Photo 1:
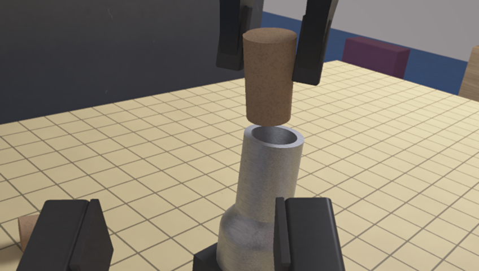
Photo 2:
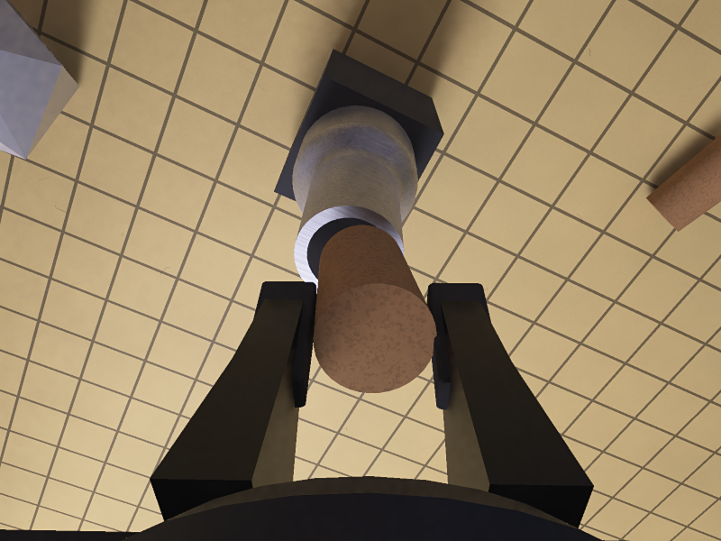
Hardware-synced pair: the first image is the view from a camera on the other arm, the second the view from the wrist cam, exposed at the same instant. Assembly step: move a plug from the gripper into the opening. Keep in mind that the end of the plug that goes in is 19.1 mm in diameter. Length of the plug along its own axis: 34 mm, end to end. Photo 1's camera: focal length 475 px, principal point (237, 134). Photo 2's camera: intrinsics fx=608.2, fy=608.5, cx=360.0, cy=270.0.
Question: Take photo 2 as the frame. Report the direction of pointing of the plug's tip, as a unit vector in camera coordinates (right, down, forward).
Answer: [-0.07, -0.37, 0.93]
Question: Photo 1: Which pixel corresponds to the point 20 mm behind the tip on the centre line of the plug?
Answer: (269, 69)
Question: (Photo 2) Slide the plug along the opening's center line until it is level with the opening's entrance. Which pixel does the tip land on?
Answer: (362, 247)
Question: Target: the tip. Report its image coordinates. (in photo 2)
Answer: (361, 265)
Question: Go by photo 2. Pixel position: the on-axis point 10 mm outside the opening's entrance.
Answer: (347, 278)
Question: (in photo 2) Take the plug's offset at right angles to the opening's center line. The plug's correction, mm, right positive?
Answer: -2.8 mm
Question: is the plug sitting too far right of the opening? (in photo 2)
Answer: yes
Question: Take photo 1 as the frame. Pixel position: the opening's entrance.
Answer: (274, 134)
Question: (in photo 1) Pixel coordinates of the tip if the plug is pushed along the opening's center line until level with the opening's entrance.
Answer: (265, 135)
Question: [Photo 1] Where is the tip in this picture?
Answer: (268, 116)
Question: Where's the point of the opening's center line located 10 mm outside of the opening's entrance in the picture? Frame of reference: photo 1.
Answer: (277, 112)
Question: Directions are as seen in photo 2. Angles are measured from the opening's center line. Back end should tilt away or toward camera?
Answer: away
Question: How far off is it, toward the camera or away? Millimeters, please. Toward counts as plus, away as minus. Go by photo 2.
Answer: +2.6 mm
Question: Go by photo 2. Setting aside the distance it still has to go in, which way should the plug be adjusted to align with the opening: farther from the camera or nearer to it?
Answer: Farther
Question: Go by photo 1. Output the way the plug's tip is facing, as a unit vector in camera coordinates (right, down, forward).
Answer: [0.02, 0.88, 0.47]
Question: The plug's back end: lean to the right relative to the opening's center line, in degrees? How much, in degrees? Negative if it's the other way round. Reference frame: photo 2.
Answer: 5
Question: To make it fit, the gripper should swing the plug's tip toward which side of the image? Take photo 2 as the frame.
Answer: Right
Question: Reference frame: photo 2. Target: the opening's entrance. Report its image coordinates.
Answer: (349, 256)
